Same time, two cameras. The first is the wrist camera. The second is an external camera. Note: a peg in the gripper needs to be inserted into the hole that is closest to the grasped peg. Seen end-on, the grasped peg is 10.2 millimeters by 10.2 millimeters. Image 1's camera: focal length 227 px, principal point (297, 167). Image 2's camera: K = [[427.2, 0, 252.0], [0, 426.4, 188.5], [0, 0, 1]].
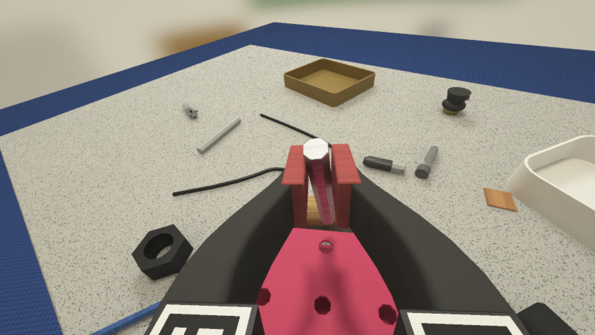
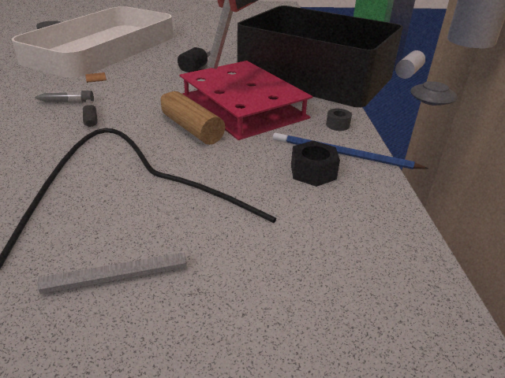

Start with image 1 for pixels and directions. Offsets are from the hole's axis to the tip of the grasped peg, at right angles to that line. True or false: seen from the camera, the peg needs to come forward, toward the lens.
True
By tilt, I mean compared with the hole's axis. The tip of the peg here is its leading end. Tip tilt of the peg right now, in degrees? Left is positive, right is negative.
-4°
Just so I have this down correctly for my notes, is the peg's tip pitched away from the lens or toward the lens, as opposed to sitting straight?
Away
